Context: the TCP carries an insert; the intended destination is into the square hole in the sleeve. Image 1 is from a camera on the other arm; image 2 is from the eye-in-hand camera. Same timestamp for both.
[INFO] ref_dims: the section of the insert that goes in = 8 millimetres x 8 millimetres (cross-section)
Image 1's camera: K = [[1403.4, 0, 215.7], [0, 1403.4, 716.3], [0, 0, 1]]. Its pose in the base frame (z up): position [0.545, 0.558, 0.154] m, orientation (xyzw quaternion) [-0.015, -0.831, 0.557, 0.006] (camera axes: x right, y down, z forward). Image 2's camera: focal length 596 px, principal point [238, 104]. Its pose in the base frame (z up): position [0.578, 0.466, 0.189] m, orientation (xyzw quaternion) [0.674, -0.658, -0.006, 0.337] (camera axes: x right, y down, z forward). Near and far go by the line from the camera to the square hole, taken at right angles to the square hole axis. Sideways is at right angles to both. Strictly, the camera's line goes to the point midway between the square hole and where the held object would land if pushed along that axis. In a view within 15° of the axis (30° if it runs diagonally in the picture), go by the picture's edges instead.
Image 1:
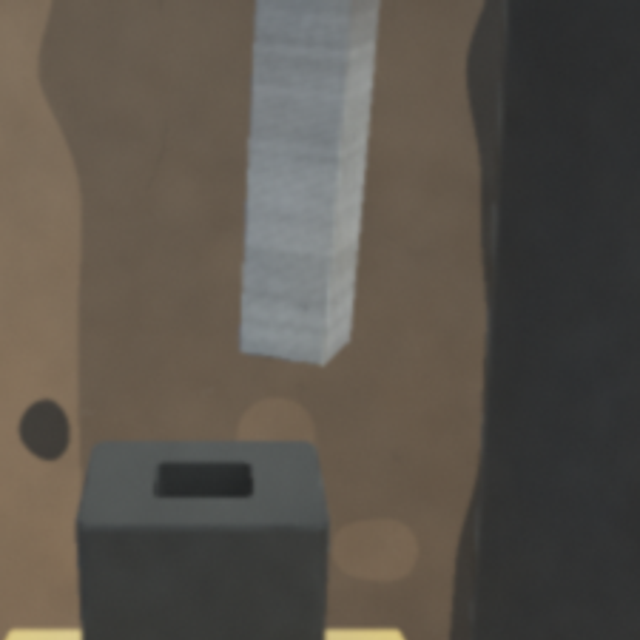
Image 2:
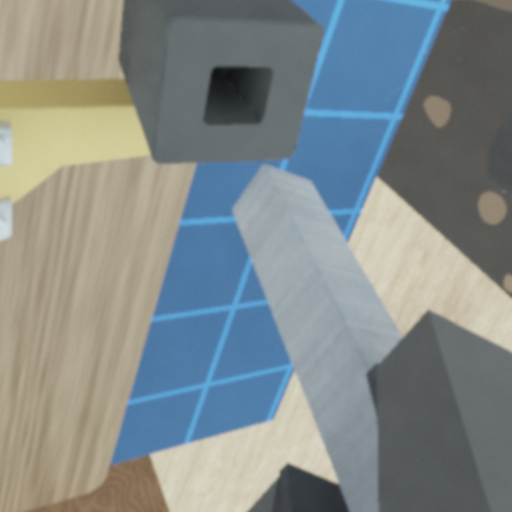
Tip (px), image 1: [295, 346]
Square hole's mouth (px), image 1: [203, 479]
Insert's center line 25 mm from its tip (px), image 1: [316, 40]
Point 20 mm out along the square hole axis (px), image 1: [202, 257]
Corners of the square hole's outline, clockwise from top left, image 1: [156, 462], [251, 462], [253, 497], [152, 497]
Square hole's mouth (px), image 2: [238, 96]
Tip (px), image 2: [271, 195]
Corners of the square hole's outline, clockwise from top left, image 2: [211, 65], [274, 67], [262, 124], [202, 125]
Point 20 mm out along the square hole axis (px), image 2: [293, 179]
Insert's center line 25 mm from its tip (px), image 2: [352, 360]
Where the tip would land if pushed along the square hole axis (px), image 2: [243, 147]
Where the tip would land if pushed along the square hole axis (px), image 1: [291, 471]
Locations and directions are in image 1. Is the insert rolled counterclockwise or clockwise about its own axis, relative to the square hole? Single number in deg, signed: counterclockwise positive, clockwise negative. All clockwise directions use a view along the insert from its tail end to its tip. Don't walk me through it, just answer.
-21
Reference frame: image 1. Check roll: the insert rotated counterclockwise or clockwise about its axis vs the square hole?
Clockwise
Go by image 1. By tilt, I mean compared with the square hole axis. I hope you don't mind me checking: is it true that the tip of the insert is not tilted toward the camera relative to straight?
Yes
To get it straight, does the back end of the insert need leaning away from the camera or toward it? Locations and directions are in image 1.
Away from the camera
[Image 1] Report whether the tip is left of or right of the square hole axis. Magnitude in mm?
Right, 8.2 mm
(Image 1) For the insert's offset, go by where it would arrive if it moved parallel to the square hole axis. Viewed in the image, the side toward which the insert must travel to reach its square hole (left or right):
Left
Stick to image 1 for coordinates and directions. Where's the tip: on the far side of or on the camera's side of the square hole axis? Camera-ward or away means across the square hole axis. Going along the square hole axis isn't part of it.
Far side
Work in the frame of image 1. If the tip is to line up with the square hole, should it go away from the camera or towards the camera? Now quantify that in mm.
Towards, 2.4 mm
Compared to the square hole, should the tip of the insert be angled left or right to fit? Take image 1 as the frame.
Right.
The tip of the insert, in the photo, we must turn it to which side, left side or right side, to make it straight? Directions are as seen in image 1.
right
